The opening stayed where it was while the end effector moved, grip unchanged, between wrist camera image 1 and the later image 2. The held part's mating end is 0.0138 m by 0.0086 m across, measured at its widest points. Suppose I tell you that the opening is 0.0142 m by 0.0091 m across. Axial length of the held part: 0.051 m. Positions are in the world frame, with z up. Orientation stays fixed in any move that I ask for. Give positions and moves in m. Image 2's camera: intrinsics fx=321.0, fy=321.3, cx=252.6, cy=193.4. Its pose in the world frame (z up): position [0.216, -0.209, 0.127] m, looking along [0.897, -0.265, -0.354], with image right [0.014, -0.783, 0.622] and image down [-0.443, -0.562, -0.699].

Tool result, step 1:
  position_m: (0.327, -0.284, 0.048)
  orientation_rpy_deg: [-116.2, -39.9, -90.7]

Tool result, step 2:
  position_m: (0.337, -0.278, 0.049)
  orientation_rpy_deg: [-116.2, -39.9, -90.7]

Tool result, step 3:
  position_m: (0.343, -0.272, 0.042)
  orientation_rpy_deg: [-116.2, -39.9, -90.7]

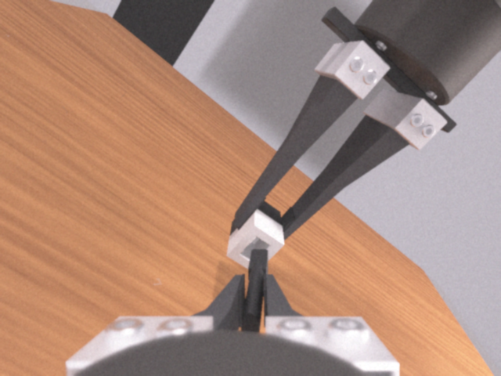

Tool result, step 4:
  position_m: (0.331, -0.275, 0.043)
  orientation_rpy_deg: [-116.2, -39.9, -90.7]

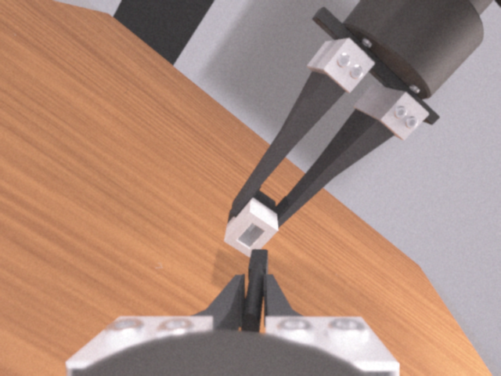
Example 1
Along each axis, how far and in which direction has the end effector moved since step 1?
(0.004, 0.009, -0.005)
